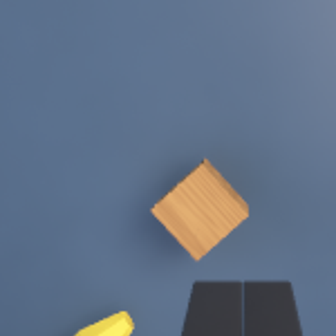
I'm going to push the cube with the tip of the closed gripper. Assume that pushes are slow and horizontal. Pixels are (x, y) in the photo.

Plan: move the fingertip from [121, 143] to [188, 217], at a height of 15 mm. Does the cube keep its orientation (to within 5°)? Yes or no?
No
